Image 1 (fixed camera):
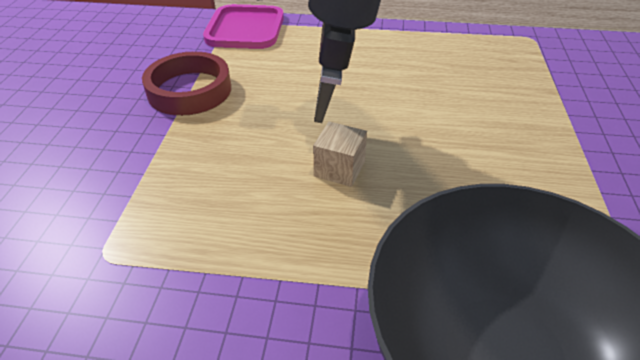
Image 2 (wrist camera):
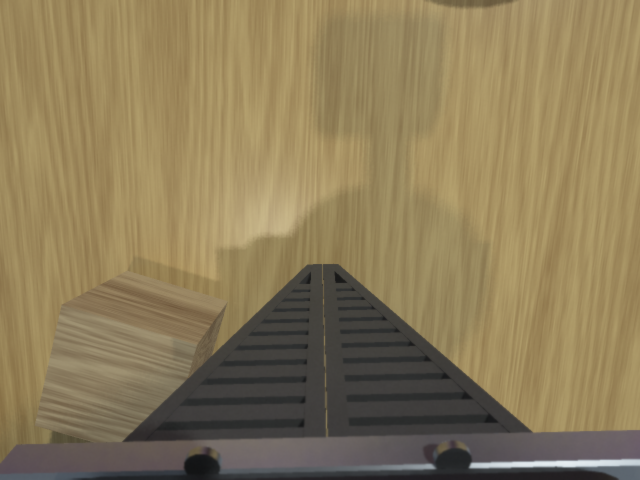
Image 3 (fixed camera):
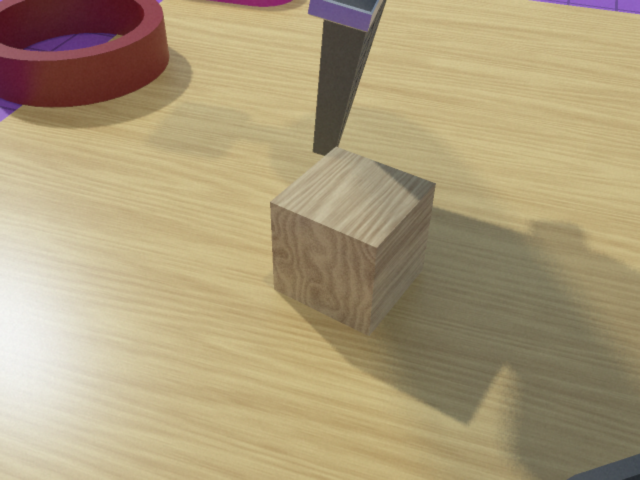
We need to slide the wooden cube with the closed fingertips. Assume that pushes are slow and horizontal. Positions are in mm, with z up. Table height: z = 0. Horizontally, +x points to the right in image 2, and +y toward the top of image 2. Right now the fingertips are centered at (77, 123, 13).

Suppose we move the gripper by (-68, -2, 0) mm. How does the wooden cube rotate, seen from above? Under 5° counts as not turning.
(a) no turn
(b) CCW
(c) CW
b

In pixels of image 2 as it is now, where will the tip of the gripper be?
(116, 282)

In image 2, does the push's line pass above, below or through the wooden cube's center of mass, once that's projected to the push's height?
Above it
